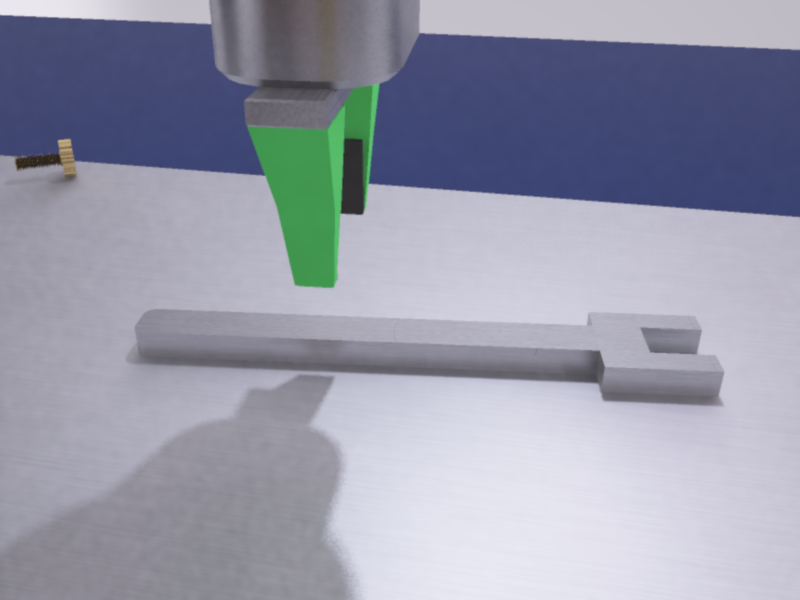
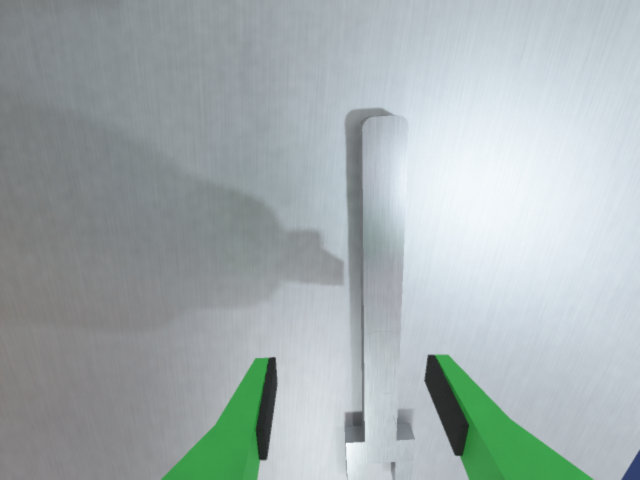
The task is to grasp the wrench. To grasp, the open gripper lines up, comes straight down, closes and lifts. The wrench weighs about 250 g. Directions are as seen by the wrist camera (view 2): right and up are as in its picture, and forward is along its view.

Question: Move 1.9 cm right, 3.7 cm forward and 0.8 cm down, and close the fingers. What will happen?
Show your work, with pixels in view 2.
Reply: Open fingertips: [335, 352] and [443, 350]
Their height above the table: 1.6 cm
Way in: clear.
Between the pads: nothing. They close 0.7 cm short of it.
Answer: The fingers miss it, and close on air.
